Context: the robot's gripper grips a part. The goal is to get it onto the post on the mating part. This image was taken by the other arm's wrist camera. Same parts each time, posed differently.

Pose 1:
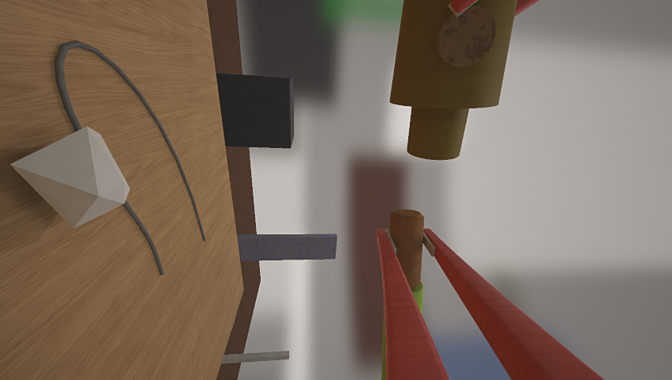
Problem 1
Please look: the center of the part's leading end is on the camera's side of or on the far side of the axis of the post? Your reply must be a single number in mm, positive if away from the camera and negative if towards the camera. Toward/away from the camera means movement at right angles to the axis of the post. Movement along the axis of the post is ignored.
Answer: -1.5
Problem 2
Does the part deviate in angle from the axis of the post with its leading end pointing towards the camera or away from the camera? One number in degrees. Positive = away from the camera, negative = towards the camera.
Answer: +16
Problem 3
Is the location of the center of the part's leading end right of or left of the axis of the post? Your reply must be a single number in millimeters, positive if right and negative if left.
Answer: +10.4
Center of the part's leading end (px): (432, 152)
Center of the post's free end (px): (407, 212)

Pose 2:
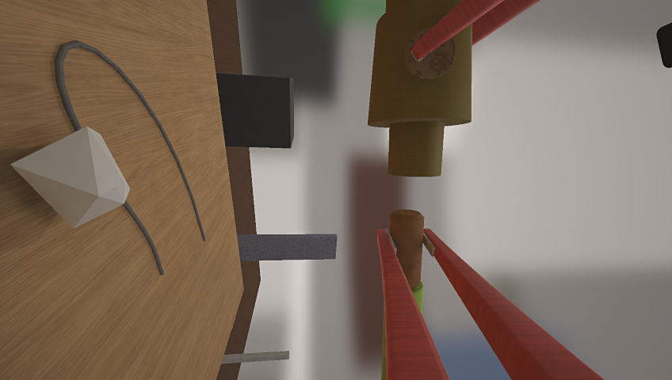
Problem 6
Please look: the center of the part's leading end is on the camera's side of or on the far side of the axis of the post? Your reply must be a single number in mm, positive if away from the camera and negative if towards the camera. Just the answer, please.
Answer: -9.1
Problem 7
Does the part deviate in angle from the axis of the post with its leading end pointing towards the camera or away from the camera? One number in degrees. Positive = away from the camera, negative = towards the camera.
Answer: 0
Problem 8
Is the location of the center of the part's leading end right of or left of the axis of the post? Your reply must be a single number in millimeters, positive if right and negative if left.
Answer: +2.1
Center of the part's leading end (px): (413, 174)
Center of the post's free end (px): (407, 212)

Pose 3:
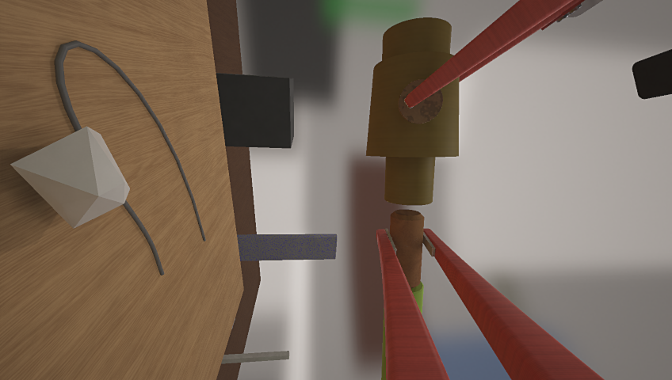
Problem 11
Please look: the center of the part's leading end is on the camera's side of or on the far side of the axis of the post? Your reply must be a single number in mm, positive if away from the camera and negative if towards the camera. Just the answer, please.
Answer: 0.0
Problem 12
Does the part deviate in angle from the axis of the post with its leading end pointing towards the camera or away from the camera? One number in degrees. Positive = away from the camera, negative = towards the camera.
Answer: 0
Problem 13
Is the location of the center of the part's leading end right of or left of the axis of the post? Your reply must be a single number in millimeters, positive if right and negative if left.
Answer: 0.0
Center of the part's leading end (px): (407, 200)
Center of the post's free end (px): (407, 212)

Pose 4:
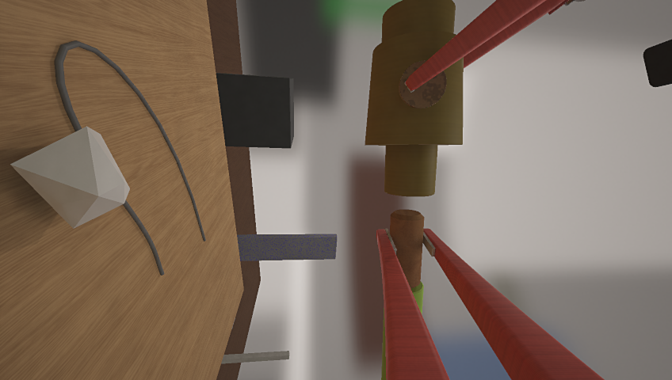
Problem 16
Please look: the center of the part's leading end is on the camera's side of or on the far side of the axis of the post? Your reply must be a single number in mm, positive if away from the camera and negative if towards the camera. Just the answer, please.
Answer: -5.4
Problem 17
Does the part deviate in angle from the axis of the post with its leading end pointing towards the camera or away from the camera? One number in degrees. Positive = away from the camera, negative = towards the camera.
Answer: 0
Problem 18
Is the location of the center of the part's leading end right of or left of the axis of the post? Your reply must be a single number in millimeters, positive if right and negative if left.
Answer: +0.3
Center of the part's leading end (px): (408, 192)
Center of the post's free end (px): (407, 212)

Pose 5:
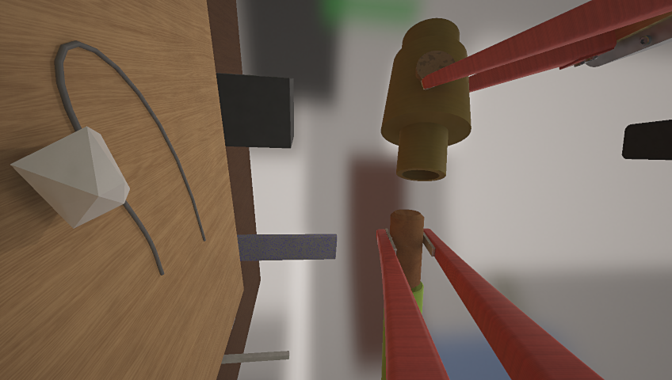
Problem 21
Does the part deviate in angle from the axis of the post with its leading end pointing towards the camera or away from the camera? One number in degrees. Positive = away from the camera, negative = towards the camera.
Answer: -22
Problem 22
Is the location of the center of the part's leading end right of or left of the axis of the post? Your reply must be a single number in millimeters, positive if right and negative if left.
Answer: +5.5
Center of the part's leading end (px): (420, 175)
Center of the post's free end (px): (407, 212)
